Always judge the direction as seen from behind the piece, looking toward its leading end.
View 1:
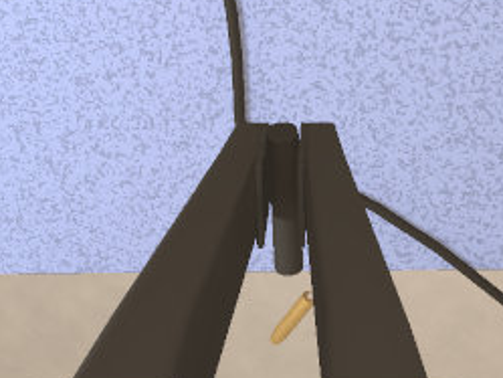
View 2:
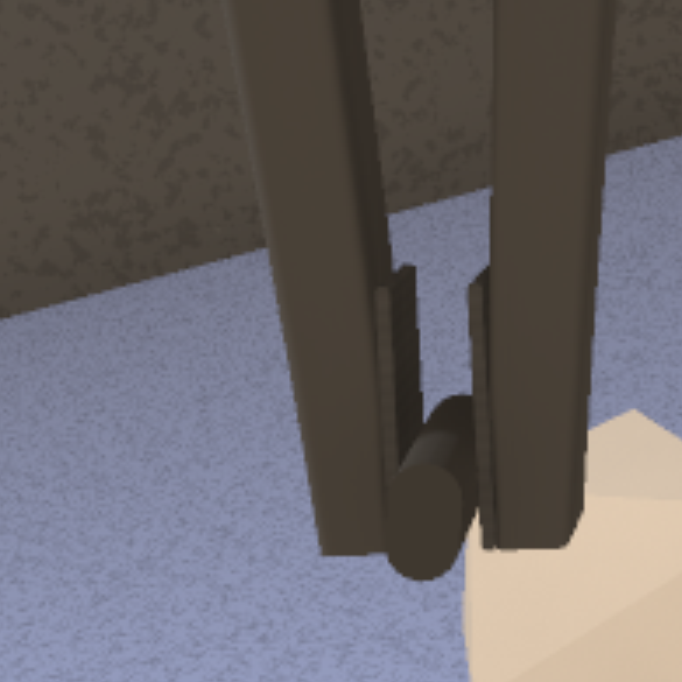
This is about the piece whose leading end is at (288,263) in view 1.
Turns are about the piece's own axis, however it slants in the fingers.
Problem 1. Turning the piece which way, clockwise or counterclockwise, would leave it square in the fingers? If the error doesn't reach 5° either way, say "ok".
clockwise

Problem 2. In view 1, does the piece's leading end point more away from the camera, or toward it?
away

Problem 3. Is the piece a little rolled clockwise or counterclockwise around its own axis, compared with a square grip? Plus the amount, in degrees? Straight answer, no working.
counterclockwise, 8°
